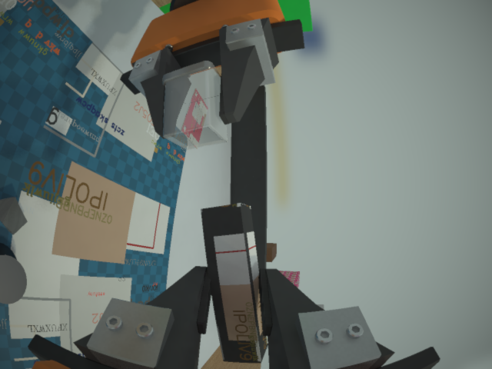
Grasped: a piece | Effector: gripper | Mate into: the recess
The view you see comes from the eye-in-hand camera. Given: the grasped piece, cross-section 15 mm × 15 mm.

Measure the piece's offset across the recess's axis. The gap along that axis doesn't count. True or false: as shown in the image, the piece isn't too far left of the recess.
True
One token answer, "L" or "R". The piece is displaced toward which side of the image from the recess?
R
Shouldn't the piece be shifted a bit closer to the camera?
No
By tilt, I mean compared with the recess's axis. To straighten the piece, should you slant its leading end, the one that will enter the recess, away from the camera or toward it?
toward
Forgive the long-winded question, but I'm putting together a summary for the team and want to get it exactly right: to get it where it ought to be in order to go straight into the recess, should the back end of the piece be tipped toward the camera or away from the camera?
Away
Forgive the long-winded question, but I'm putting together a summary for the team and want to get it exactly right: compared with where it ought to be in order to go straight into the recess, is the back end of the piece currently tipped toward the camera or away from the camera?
Toward
